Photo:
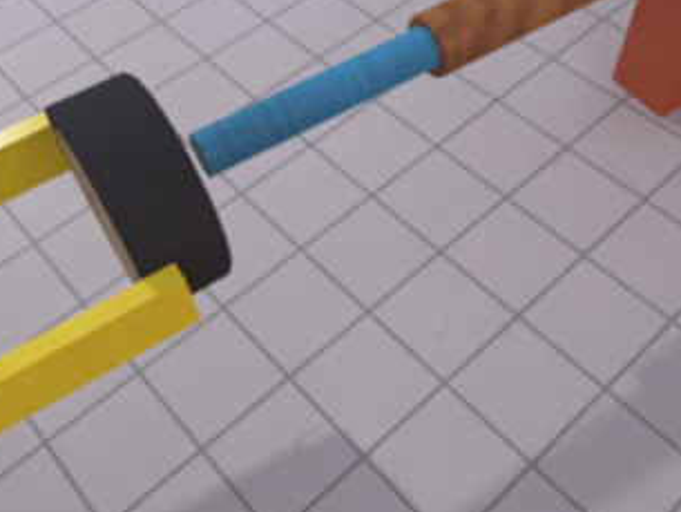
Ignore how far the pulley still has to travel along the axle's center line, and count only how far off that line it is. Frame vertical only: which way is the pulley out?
Toward the bottom

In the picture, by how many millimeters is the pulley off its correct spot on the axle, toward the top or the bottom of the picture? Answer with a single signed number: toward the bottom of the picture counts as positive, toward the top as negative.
+1 mm
